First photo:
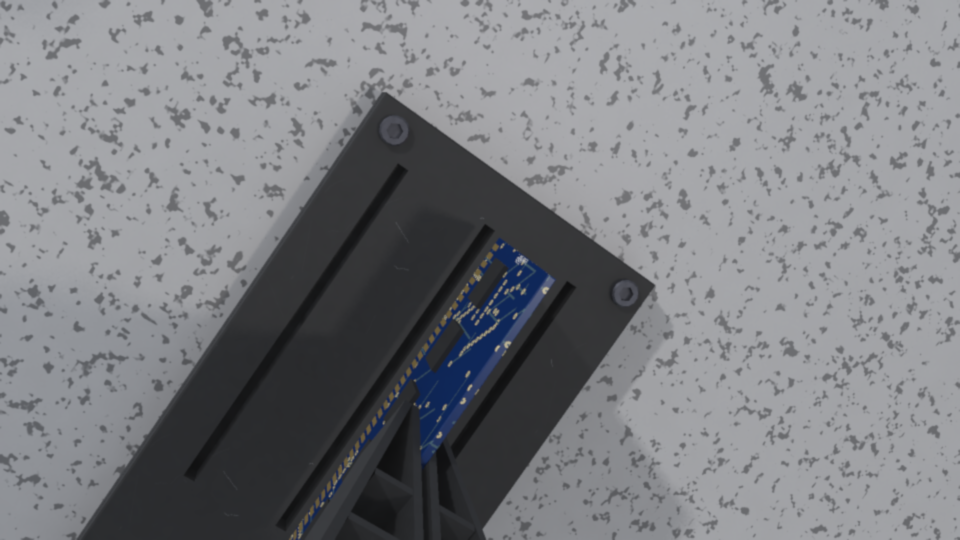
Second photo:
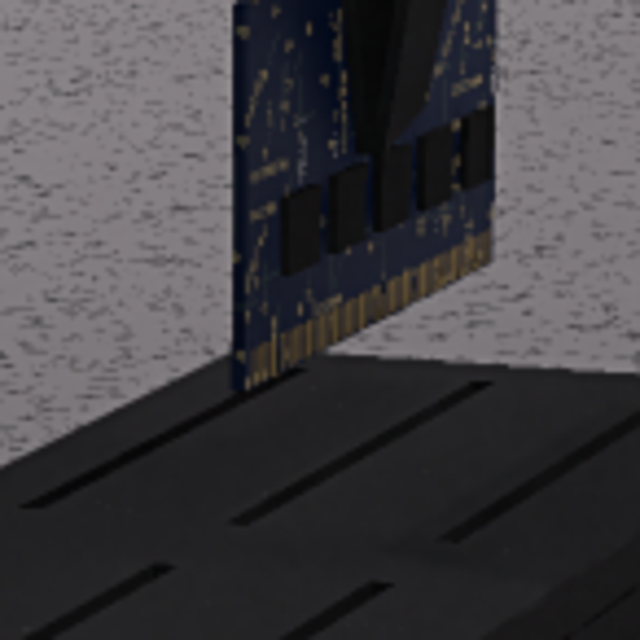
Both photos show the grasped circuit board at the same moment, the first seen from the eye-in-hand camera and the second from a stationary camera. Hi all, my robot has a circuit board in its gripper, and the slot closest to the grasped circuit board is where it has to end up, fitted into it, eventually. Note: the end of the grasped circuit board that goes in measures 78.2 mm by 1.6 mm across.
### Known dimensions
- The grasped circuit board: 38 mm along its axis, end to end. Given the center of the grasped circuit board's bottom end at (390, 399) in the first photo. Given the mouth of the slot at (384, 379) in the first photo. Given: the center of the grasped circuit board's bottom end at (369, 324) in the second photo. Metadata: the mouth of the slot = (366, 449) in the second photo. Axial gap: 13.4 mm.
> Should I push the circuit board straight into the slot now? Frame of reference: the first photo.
Yes. It's lined up and straight, so slide it straight in.
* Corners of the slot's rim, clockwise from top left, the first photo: (483, 226), (493, 233), (287, 528), (276, 523)
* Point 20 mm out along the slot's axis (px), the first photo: (393, 410)
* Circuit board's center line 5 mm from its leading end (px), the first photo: (393, 407)
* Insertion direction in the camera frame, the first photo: [-0.19, -0.19, 0.96]
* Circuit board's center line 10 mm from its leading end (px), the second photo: (370, 229)
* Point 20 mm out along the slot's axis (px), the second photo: (368, 261)
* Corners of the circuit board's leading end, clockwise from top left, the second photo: (237, 388), (474, 265), (488, 266), (252, 389)
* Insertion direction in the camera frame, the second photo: [0.01, 0.93, 0.36]
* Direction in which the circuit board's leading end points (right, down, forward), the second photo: [0.01, 0.93, 0.36]
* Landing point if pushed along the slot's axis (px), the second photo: (367, 449)
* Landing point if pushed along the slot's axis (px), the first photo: (384, 379)
